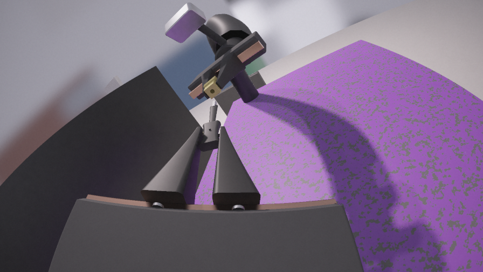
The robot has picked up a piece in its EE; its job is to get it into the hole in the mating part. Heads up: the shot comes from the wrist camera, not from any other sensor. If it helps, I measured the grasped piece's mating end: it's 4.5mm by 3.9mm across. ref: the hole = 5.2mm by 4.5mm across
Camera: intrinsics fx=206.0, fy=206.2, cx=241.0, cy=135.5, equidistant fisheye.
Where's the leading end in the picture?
(214, 102)
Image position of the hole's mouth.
(212, 91)
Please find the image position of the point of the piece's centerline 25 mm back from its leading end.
(213, 112)
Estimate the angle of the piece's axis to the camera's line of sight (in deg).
19
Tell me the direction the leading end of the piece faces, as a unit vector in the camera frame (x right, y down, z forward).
[-0.08, -0.48, 0.87]
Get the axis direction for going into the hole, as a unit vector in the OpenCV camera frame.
[-0.05, -0.51, 0.86]
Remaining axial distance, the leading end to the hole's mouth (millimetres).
Unclear at this size: about 12 to 35 mm. A closer look would settle it.
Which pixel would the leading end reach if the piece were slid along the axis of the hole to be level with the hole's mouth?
(215, 95)
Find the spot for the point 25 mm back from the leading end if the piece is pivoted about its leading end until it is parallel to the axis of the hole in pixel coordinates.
(212, 112)
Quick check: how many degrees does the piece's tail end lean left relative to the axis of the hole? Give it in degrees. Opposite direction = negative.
-1
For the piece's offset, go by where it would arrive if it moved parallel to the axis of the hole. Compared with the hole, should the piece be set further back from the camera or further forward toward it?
Further forward
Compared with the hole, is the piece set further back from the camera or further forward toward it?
Further back
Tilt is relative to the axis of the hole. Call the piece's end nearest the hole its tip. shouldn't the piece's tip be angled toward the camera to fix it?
yes
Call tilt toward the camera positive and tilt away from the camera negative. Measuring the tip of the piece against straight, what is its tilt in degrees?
-2°
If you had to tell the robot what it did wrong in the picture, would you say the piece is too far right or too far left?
I'd say it's too far right.
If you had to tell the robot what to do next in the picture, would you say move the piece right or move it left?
I'd say move it left.
